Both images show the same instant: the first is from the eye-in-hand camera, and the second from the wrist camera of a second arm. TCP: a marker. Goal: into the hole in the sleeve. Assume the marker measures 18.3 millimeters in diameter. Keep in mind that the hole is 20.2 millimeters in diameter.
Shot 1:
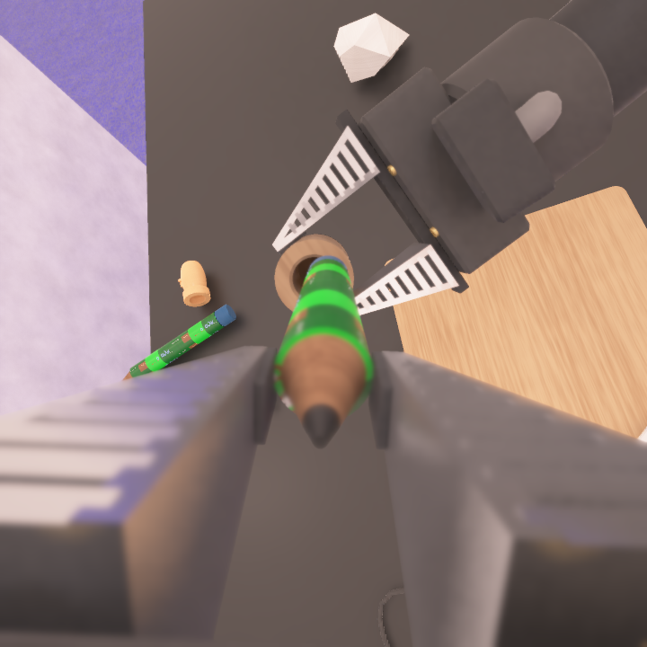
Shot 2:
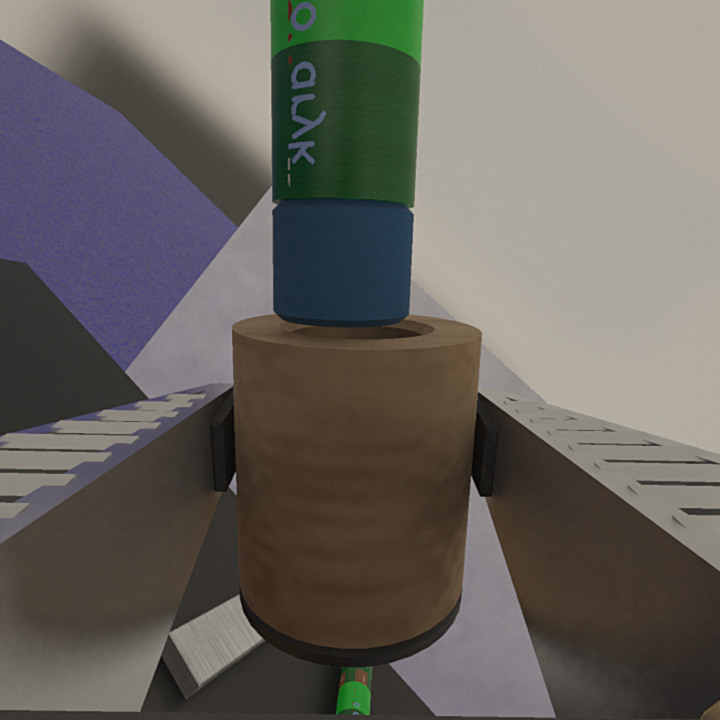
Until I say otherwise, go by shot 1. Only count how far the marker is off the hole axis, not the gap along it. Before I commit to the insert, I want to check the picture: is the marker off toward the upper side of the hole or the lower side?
It's off toward the upper side in the picture.
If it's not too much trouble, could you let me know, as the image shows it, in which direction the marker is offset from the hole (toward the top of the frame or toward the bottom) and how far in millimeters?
Toward the top of the frame, 2.1 mm
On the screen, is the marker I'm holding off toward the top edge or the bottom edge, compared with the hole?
top
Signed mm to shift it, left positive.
6.3 mm
